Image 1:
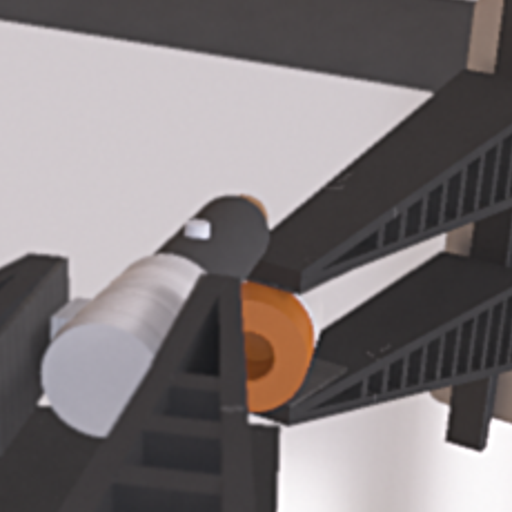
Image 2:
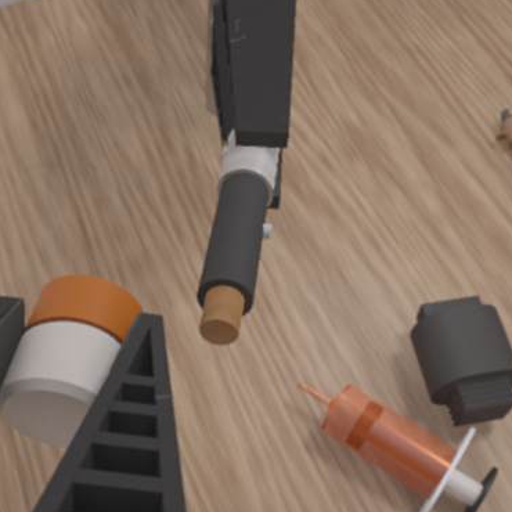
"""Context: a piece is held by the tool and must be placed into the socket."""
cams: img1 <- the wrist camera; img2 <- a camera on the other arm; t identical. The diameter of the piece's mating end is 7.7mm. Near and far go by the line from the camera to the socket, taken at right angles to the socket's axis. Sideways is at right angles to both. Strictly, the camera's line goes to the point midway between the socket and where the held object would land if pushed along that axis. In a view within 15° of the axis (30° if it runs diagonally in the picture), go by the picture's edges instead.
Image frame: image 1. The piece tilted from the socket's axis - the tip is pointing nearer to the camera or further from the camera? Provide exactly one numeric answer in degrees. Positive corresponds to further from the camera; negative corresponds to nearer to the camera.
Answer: 0
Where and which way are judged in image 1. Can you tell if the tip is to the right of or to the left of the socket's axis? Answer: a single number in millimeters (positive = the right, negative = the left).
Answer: -11
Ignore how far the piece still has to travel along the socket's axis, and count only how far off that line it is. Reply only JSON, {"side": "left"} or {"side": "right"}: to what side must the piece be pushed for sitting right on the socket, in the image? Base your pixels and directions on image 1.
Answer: {"side": "right"}
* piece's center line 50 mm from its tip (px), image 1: (152, 323)
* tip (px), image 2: (218, 332)
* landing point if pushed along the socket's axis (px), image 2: (218, 333)
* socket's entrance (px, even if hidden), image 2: (92, 312)
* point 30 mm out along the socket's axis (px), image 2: (126, 209)
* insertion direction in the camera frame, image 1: [0.02, -0.30, 0.95]
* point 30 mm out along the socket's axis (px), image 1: (207, 439)
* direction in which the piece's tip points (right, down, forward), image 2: [-0.10, 0.73, -0.68]
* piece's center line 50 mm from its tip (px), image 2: (247, 178)
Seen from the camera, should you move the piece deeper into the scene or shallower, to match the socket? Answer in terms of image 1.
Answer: Deeper
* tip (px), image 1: (244, 217)
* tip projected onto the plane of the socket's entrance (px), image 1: (245, 216)
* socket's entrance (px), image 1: (247, 357)
